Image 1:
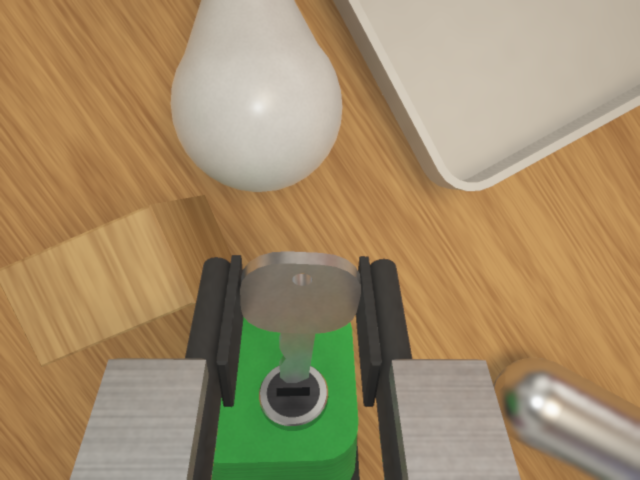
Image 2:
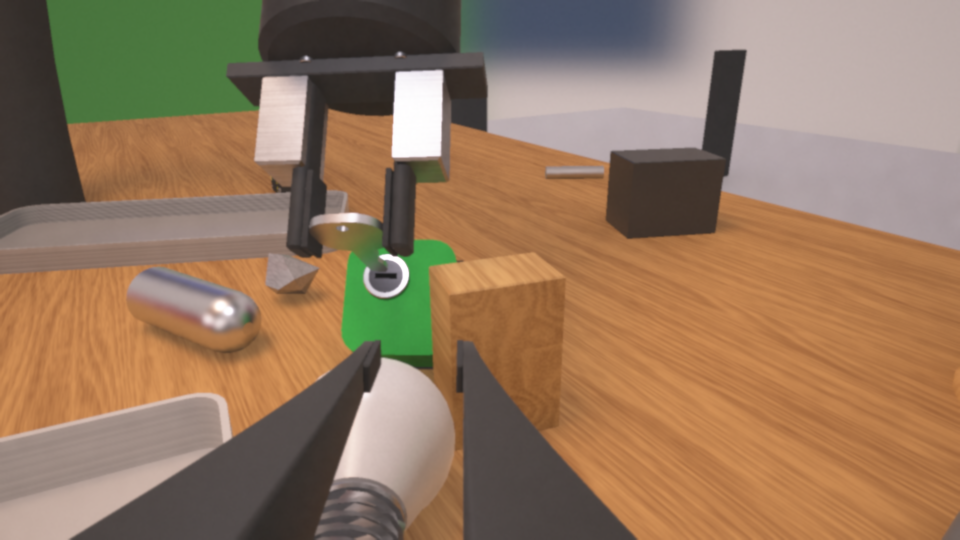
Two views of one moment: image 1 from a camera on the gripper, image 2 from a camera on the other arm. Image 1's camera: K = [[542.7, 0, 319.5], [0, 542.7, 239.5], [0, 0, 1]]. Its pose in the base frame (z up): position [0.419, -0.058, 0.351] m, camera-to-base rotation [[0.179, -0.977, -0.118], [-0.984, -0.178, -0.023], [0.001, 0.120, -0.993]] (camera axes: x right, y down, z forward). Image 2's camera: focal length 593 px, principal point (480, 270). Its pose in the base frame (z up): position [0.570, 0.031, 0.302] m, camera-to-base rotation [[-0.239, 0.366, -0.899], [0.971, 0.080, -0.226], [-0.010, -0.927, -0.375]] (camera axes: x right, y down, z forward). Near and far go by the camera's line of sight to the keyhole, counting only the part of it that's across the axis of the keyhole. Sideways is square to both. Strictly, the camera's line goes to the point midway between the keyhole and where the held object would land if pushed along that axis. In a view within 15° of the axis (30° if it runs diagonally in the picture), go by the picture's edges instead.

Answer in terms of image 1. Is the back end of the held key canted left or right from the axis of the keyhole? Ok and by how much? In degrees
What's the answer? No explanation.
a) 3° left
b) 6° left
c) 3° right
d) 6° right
d
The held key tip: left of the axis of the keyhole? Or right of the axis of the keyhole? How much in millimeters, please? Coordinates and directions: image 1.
left, 0.1 mm
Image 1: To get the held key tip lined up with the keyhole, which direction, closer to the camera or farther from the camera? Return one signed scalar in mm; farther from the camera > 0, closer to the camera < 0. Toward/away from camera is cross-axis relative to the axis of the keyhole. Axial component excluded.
0.1
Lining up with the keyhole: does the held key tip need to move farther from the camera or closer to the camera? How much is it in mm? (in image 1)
farther, 0.1 mm
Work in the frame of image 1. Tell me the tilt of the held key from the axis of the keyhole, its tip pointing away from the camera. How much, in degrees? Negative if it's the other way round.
1
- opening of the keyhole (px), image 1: (293, 391)
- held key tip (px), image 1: (291, 379)
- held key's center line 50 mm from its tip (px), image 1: (303, 258)
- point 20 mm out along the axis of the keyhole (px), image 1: (288, 354)
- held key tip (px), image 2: (382, 269)
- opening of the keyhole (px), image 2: (385, 275)
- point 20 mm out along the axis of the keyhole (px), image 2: (376, 259)
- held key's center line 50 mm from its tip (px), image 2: (337, 218)
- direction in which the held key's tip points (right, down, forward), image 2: [0.14, 0.33, 0.93]
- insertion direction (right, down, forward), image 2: [0.03, 0.33, 0.94]
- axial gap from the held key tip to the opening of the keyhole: 7.5 mm
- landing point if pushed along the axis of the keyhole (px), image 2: (386, 275)
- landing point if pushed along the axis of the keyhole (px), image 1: (292, 392)
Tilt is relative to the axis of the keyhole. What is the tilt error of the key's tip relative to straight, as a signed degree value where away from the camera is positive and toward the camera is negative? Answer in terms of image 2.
-4°
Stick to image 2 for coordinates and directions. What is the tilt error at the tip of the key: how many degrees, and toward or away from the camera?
4° toward the camera
